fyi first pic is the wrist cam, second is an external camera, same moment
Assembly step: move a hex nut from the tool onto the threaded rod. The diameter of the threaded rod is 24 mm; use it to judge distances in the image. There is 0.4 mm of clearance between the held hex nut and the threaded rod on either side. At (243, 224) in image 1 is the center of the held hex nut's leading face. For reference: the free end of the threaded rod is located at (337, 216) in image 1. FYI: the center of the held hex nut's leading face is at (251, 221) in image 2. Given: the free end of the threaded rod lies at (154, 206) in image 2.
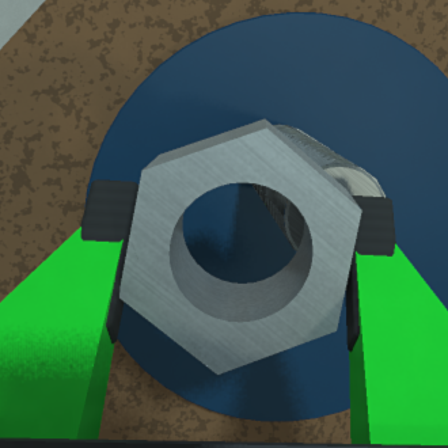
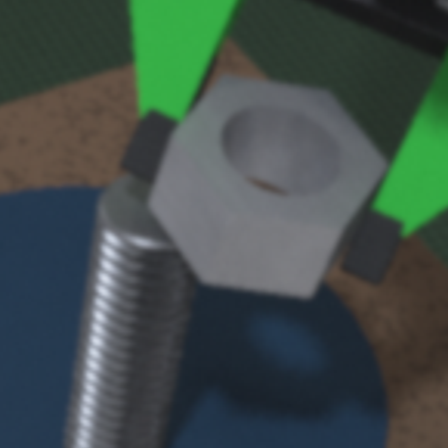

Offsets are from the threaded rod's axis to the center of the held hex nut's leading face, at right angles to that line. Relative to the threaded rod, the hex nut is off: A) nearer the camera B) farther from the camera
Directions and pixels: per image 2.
A
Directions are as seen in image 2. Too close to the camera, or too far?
Too close.
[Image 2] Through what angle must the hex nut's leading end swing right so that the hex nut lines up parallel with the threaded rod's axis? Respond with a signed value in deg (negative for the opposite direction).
+7.0
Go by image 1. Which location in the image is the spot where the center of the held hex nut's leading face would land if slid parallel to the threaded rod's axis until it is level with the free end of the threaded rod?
(242, 220)
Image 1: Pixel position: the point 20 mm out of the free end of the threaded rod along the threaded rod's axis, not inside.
(363, 242)
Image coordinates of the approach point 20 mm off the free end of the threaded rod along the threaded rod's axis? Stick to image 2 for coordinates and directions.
(167, 131)
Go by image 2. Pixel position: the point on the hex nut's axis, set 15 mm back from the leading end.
(273, 169)
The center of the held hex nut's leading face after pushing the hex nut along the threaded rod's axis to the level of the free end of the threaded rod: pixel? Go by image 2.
(248, 234)
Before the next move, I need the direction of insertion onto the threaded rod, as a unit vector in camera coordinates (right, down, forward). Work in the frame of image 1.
[-0.23, -0.10, 0.97]
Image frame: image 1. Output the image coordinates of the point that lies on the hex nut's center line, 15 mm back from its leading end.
(242, 244)
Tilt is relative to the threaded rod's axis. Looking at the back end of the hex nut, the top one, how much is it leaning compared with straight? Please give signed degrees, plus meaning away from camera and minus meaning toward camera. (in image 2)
-2.3°
